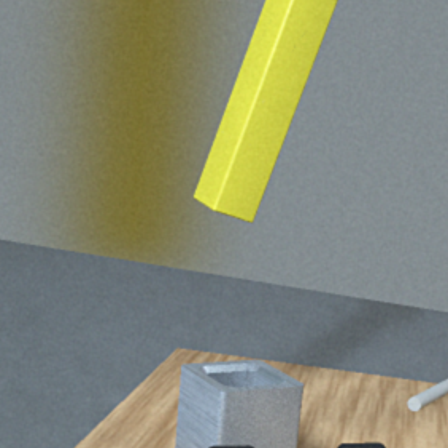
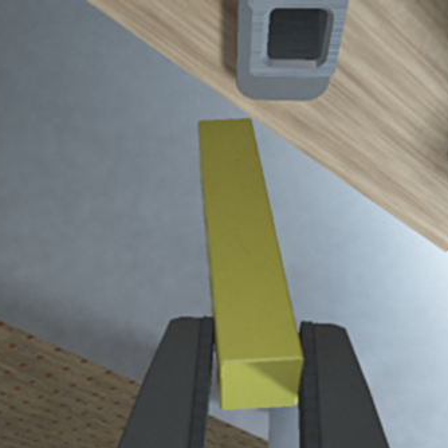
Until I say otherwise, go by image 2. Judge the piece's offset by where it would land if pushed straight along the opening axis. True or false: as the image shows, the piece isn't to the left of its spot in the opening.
False

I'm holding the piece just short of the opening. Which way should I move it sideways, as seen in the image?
Right.

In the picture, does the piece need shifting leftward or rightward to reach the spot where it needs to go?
It needs shifting rightward.

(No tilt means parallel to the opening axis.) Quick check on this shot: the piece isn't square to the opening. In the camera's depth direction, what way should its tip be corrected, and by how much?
Toward the camera, 14°

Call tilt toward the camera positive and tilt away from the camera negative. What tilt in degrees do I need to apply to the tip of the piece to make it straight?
+14°

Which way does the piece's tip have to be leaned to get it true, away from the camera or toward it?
Toward

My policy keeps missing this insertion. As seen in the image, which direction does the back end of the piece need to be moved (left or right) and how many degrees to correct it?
Left, 8 degrees

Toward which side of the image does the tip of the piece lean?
Left

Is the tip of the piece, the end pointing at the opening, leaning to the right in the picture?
No
